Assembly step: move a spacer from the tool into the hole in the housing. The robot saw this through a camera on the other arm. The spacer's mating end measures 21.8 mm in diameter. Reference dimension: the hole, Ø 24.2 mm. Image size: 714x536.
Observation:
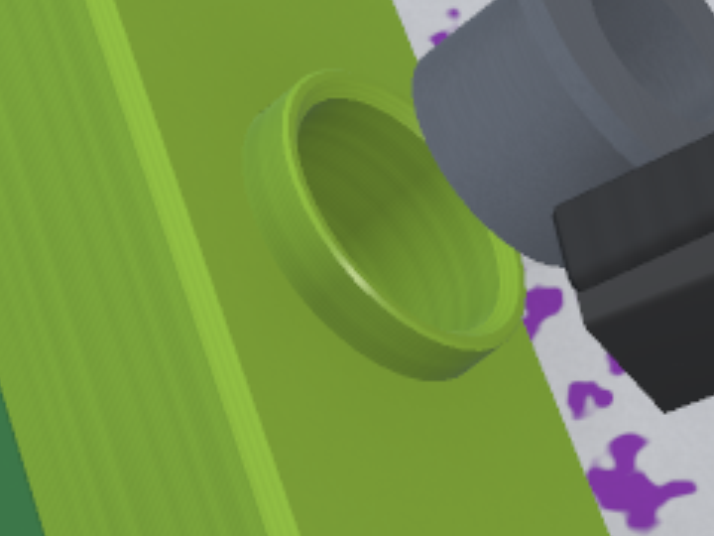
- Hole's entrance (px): [410, 205]
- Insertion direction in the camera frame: [-0.73, 0.56, 0.39]

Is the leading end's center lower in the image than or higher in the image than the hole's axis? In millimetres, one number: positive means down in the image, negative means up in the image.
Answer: 1.7

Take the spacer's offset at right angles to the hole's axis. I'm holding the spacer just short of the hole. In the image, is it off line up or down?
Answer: down
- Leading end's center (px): [505, 156]

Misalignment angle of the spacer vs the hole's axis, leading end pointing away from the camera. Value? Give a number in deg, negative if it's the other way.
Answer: -1
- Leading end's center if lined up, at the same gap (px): [516, 121]
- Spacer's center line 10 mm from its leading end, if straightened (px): [590, 89]

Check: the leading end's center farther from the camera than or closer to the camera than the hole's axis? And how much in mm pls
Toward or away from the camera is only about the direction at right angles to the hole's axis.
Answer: 5.6 mm closer

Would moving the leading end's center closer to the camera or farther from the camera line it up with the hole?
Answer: Farther
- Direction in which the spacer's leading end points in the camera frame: [-0.74, 0.56, 0.38]
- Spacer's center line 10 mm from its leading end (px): [592, 90]
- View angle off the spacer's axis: 63°
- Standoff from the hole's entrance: 13.1 mm
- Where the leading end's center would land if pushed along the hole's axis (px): [397, 240]
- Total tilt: 1°
